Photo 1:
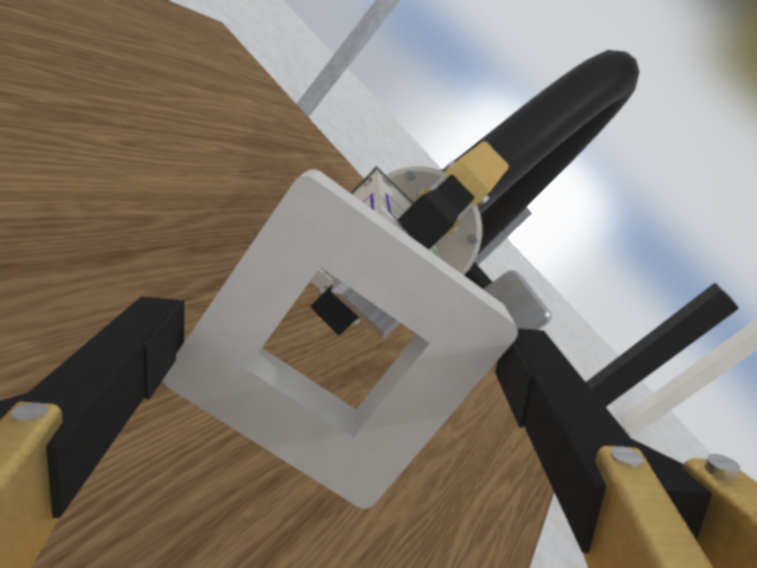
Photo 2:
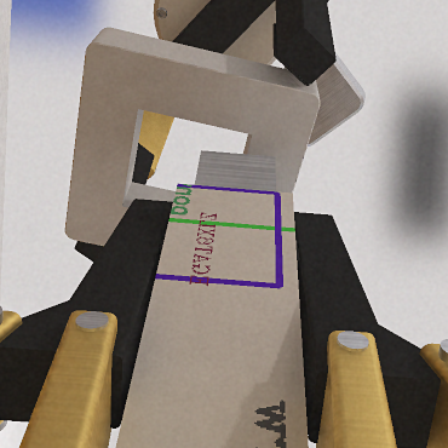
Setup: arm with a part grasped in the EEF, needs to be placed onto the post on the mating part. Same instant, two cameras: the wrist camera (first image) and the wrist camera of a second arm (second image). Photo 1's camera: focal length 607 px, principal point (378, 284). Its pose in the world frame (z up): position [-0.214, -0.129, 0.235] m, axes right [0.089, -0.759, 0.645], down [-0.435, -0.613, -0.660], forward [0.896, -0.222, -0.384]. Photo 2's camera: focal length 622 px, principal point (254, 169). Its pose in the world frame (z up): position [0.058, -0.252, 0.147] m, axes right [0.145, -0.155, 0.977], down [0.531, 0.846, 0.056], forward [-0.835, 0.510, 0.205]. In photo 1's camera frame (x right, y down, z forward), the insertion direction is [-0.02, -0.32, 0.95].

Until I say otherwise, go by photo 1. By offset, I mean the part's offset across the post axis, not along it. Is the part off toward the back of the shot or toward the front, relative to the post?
Toward the back
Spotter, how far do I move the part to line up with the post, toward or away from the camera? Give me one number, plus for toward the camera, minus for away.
+9 mm
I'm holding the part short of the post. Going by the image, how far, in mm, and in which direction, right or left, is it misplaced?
10 mm, left
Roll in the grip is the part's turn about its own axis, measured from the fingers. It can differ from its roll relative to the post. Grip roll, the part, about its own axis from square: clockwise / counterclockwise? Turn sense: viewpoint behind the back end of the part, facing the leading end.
clockwise
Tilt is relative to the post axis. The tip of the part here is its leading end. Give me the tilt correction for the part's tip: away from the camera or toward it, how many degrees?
Toward the camera, 2°
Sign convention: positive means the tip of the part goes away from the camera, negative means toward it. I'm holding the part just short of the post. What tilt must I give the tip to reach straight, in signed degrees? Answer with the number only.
-2
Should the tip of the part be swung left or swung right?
It should be swung left.
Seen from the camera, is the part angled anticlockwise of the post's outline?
Yes
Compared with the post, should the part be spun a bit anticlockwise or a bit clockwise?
clockwise
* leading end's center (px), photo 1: (341, 333)
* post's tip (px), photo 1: (383, 293)
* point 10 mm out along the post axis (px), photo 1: (384, 307)
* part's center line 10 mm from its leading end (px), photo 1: (338, 349)
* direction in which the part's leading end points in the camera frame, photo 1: [0.02, -0.28, 0.96]
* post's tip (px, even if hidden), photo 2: (235, 180)
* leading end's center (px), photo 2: (185, 171)
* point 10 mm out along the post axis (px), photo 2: (237, 161)
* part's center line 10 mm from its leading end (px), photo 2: (189, 155)
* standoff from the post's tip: 4 mm
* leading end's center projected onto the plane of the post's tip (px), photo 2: (183, 180)
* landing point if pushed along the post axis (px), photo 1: (342, 327)
